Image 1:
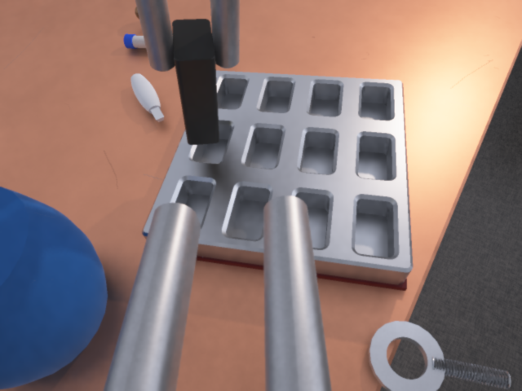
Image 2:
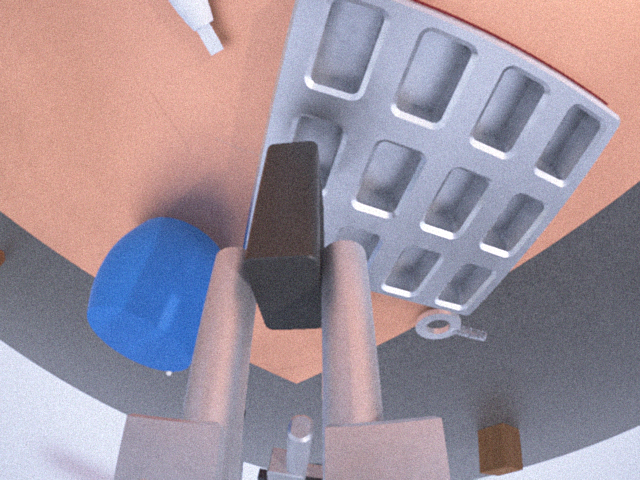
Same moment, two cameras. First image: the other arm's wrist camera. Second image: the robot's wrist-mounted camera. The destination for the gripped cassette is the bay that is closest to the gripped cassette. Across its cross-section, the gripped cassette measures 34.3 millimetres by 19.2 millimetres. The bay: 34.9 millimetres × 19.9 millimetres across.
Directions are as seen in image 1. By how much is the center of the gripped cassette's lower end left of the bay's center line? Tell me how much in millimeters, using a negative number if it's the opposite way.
3.6
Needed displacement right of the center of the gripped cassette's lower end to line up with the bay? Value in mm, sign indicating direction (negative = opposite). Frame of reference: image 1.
3.6
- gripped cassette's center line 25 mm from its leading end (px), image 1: x=198, y=92
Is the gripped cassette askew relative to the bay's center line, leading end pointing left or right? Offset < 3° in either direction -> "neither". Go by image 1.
left
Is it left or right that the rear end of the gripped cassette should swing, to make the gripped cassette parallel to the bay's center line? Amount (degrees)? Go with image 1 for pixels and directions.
7° left
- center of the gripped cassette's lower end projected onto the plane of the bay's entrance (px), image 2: x=303, y=159
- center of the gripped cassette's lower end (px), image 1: x=201, y=124
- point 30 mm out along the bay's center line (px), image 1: x=202, y=105
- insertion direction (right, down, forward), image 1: [0.07, 0.57, 0.82]
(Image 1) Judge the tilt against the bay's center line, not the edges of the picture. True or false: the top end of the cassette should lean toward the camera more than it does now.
False
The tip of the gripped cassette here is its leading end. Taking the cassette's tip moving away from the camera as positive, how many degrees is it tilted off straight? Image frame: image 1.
3°
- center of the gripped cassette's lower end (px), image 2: x=297, y=179
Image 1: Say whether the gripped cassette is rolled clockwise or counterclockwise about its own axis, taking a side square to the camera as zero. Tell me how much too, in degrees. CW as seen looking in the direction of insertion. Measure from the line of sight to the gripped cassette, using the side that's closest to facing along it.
0°
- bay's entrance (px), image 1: x=212, y=140
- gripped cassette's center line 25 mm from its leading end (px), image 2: x=293, y=220
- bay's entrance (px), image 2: x=311, y=158
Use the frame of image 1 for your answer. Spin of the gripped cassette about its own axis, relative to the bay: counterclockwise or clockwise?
counterclockwise
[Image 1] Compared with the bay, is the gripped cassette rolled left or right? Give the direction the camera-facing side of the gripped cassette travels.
right
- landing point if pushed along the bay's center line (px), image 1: x=207, y=141
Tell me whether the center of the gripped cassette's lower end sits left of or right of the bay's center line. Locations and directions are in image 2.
left
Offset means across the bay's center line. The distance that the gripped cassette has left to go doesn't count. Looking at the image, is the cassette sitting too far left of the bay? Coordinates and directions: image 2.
Yes
